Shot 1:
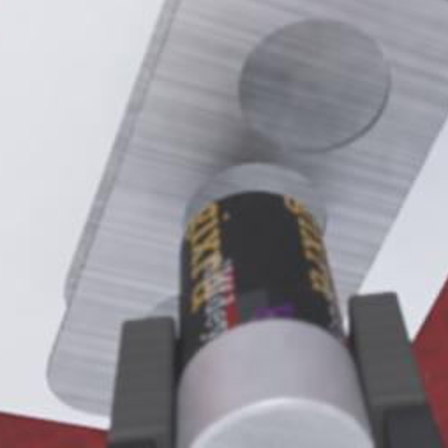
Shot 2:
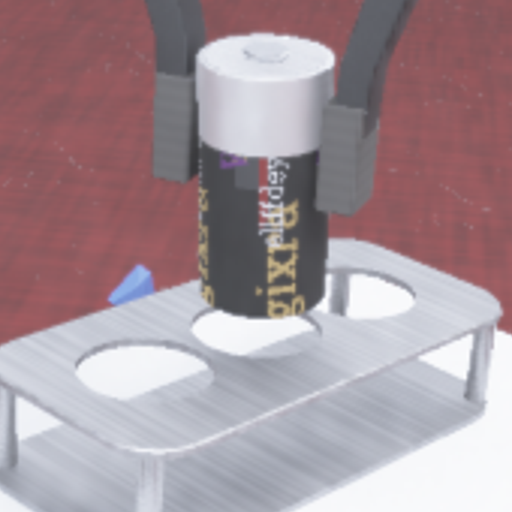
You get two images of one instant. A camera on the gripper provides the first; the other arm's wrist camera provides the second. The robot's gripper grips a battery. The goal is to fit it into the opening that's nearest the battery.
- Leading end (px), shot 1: (251, 251)
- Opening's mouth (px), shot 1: (255, 223)
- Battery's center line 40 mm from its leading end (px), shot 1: (271, 421)
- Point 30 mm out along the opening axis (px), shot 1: (264, 340)
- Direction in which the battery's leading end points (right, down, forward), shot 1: [-0.16, -0.35, 0.92]
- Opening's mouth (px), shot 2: (256, 327)
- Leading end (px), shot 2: (263, 291)
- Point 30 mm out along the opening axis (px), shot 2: (266, 192)
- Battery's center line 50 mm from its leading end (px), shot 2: (266, 55)
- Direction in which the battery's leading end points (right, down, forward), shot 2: [-0.03, 0.86, 0.52]
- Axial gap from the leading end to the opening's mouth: 0.0088 m
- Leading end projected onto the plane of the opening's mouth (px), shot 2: (260, 330)
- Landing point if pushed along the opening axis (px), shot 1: (249, 221)
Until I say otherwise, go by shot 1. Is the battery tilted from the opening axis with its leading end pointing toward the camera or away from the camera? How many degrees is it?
Away, 4°
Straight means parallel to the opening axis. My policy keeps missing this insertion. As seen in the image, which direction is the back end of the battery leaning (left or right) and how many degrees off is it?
Right, 2 degrees
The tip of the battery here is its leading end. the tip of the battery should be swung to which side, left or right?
right
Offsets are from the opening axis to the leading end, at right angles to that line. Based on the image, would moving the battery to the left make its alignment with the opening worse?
Yes
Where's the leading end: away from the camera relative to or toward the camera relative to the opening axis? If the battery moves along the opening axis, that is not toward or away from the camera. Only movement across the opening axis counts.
Toward
